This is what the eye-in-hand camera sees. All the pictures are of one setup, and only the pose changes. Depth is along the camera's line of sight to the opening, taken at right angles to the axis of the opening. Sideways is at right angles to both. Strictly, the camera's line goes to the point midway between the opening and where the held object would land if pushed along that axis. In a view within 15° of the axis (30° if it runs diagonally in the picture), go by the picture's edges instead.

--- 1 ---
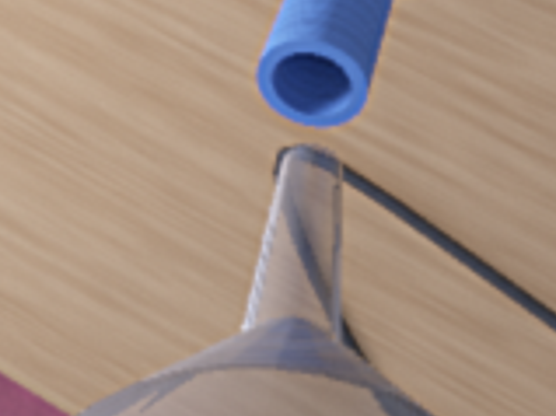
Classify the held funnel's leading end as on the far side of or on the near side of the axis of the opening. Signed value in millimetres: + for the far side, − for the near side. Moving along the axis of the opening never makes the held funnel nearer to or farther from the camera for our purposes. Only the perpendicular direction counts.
11.1
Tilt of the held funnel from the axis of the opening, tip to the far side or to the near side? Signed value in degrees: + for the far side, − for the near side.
17

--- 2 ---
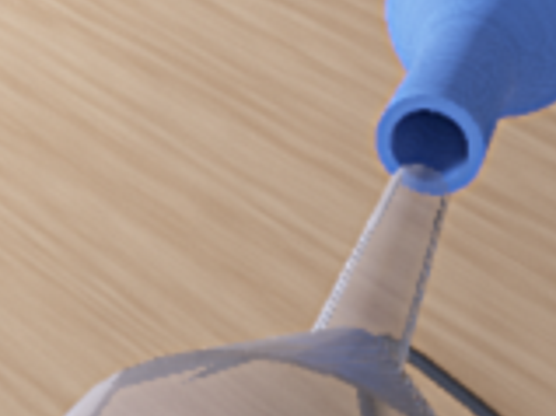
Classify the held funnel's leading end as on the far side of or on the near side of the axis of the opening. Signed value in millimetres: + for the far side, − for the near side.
5.1
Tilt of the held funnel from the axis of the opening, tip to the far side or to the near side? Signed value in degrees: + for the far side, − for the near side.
2

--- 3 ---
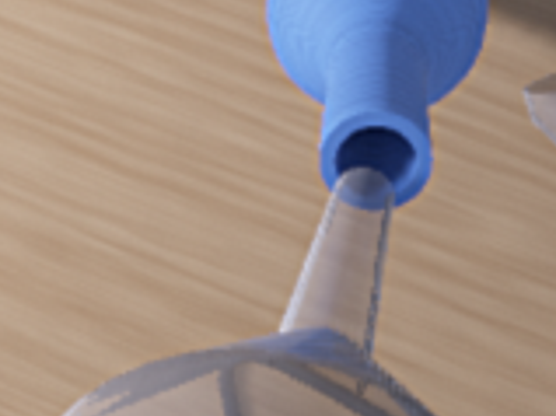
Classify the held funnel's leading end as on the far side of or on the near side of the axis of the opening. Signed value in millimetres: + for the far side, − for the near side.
5.8
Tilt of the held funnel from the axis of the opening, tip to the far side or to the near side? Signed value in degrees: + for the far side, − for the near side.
3

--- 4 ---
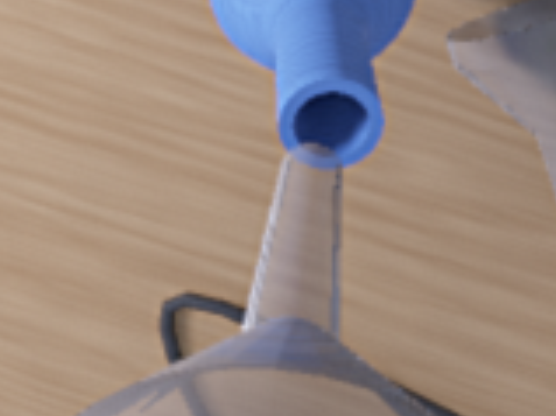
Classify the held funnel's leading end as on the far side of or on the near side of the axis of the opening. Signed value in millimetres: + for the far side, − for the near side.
-0.8
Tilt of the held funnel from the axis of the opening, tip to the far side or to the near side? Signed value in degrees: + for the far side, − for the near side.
4

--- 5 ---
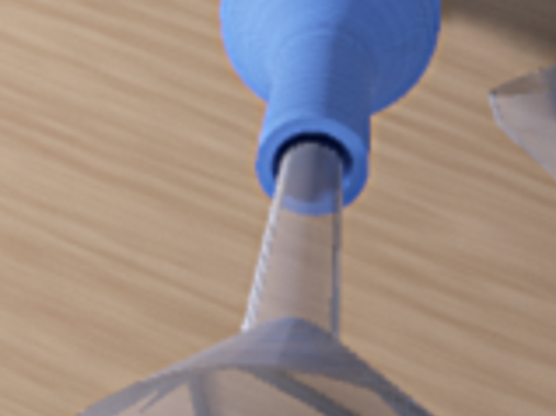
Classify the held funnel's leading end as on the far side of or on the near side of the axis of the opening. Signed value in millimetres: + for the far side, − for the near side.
0.0
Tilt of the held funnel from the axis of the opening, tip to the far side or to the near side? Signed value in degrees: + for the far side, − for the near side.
0
